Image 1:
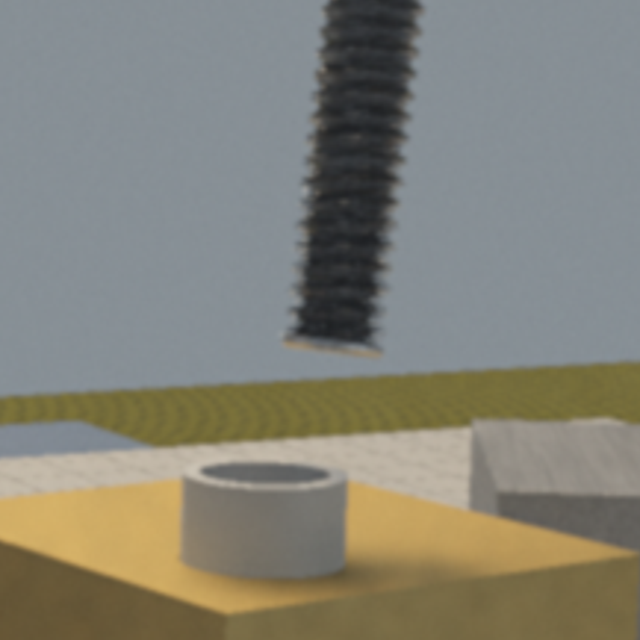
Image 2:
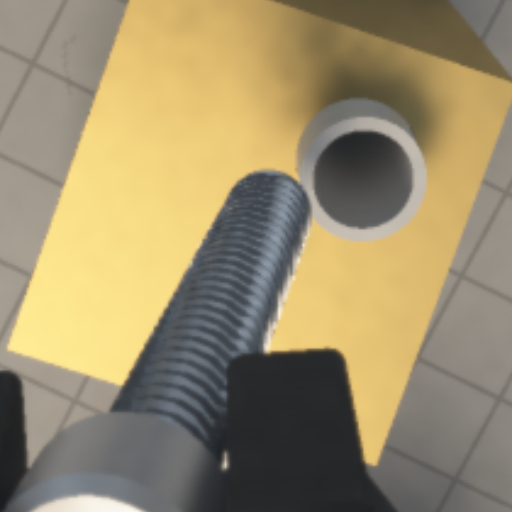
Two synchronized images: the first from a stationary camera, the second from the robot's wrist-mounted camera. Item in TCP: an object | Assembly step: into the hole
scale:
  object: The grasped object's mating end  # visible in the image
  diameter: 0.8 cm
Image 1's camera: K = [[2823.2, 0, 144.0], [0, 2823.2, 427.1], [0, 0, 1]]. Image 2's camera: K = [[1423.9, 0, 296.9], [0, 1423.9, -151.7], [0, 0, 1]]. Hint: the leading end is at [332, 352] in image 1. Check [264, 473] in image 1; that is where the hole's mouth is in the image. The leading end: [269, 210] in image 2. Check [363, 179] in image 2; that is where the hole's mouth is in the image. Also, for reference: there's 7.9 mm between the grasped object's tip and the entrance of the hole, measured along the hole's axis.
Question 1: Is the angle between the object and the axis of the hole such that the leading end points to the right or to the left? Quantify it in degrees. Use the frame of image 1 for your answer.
Left, 5°
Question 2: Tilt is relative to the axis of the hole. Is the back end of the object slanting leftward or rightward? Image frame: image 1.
It slants rightward.
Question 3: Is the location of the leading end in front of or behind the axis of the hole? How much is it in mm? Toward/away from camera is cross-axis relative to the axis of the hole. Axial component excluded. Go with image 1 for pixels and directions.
Behind, 8 mm
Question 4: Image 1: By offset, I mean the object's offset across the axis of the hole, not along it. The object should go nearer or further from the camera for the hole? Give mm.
Nearer, 8 mm.
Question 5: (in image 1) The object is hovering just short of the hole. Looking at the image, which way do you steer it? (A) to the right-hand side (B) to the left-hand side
B
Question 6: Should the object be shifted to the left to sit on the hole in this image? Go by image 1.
Yes
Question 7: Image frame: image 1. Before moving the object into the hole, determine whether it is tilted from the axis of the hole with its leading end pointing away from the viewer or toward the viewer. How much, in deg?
Toward, 10°
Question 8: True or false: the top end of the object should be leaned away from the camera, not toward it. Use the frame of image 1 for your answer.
False
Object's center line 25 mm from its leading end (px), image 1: [372, 18]
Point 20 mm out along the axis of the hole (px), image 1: [273, 196]
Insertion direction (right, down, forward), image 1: [-0.02, 0.99, 0.16]
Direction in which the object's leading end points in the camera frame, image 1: [-0.12, 0.99, 0.00]
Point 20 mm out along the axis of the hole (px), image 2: [387, 258]
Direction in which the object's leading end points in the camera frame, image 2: [0.14, -0.10, 0.99]
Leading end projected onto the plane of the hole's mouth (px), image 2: [267, 181]
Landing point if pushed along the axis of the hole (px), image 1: [328, 456]
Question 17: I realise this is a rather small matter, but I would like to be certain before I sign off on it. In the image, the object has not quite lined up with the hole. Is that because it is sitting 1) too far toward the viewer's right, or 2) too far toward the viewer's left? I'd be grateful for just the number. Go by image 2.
2
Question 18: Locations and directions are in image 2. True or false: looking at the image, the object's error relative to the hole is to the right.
False
